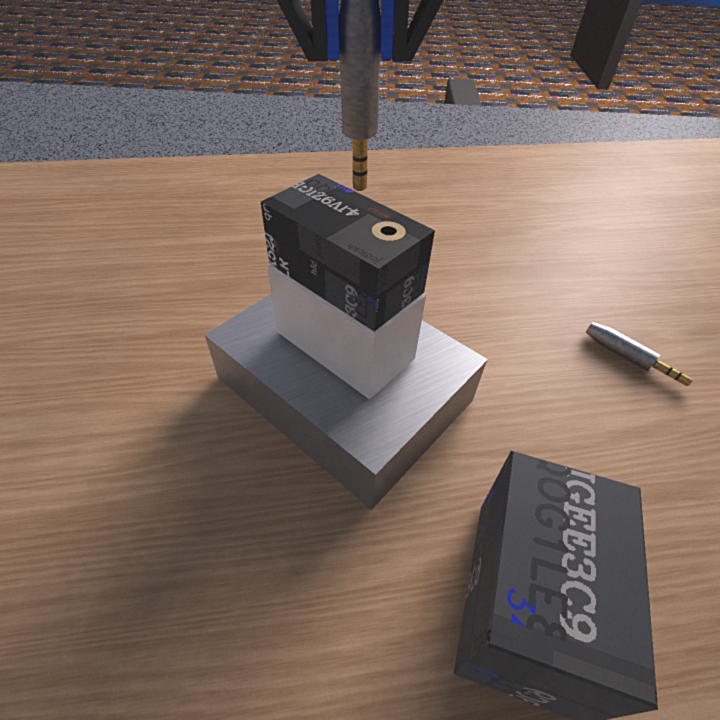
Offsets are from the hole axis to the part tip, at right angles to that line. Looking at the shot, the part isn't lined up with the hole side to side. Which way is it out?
Left
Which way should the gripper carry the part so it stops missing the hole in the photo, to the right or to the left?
It should carry it to the right.
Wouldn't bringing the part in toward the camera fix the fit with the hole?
Yes
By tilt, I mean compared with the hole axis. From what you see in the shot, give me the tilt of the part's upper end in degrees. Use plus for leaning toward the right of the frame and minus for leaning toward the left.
-1.5°
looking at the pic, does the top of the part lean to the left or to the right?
left
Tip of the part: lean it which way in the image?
Left
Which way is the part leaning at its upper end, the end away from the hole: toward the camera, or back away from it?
Toward the camera
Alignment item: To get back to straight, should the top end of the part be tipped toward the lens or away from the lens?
The top end should be tipped 3.7° away from the lens.
